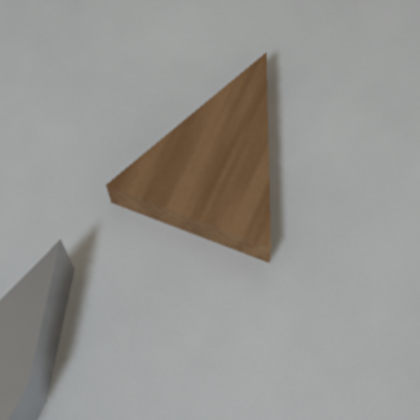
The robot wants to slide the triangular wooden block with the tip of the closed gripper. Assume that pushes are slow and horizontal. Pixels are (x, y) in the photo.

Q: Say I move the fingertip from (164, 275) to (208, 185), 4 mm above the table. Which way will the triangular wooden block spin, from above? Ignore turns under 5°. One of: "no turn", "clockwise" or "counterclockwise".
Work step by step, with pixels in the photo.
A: In the photo, it goes mostly up.
The center of mass is at (215, 167).
The push's line passes through the center of mass.
Pushing up, through the center of mass, slides it with almost no turn.
Answer: no turn
